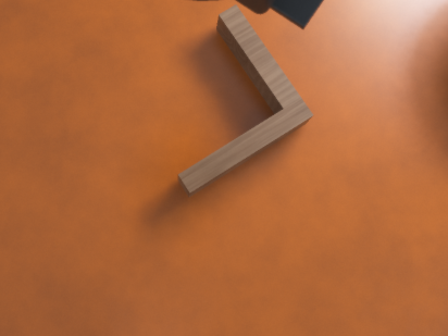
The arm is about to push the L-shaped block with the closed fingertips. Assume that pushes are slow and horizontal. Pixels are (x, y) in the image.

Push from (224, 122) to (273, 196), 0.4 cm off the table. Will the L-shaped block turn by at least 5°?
Yes.
